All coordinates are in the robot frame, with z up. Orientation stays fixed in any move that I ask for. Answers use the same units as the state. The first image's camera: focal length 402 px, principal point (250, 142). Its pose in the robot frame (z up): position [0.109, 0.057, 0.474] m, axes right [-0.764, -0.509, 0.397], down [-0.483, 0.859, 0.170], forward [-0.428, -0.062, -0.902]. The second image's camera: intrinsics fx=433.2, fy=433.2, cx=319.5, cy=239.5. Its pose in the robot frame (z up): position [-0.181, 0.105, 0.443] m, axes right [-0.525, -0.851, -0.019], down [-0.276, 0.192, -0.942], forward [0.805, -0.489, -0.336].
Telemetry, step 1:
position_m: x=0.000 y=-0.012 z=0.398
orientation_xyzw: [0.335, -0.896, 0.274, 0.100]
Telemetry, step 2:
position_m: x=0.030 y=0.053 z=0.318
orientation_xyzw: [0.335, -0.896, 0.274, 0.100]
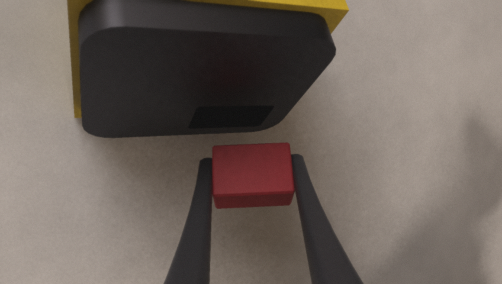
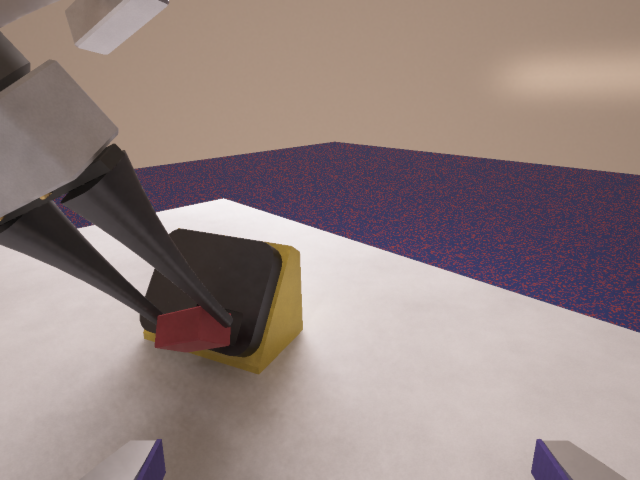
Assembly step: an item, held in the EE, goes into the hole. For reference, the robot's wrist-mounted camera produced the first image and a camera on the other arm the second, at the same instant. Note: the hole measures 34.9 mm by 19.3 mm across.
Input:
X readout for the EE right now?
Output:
0.030
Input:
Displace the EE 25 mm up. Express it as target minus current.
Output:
x=0.000 y=0.000 z=0.025
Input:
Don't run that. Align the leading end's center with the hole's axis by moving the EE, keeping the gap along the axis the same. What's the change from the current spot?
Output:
x=0.009 y=0.001 z=0.005
